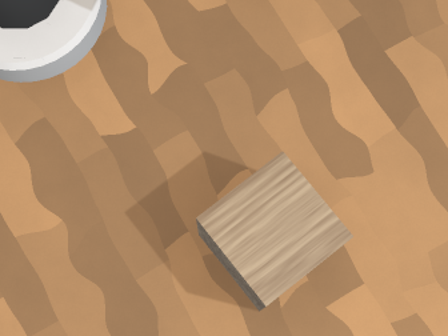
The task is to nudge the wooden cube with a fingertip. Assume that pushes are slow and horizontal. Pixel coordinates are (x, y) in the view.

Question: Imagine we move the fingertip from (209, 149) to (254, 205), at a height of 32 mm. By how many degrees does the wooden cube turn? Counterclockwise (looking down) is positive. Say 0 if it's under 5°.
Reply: 0
